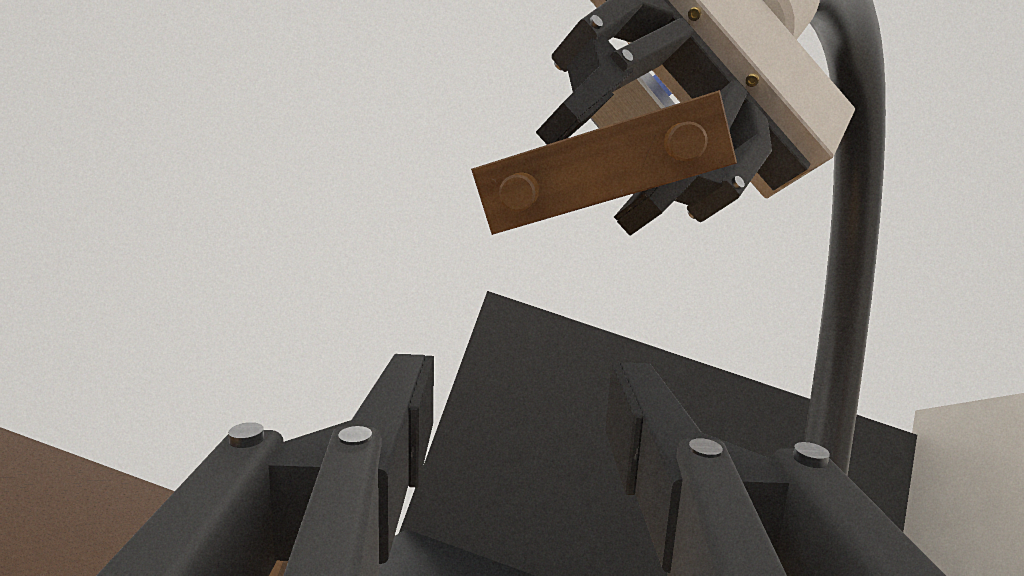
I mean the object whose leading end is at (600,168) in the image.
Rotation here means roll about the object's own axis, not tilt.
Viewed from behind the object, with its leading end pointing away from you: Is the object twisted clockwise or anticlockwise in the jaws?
Anticlockwise
